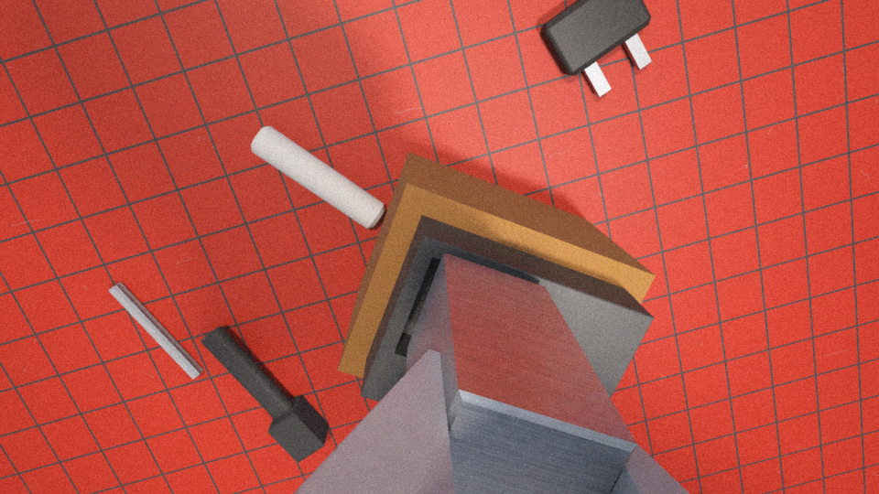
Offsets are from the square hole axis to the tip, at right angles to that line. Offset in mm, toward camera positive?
2.8 mm

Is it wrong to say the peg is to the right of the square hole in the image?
No

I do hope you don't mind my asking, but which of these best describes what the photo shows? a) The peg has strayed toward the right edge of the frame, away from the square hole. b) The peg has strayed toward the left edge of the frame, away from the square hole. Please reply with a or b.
a
